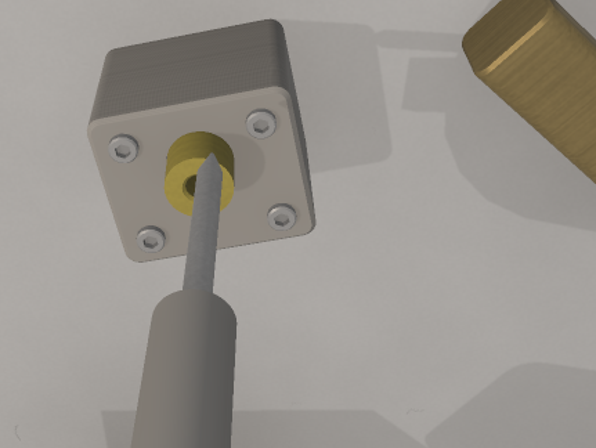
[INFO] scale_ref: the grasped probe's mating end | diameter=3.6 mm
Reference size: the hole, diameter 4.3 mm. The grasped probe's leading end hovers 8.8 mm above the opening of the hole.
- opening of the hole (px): (199, 188)
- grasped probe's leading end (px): (212, 154)
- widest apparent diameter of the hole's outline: 27 px
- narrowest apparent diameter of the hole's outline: 23 px
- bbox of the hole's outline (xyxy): [185, 176, 212, 199]
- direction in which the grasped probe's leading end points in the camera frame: [0.04, -0.50, 0.86]
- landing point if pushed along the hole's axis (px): (213, 124)
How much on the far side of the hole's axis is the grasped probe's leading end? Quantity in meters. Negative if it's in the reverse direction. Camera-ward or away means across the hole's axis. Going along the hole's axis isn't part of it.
-0.0116
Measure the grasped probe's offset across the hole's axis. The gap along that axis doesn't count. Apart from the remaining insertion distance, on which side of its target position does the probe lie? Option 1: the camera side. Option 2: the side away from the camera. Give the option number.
1
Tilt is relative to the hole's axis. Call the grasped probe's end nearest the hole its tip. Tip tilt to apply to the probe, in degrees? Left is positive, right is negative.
+2°
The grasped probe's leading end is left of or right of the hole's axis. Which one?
right
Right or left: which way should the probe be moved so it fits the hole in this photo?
left
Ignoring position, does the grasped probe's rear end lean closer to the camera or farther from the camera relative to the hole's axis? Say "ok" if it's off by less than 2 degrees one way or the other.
ok
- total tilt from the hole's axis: 2 degrees
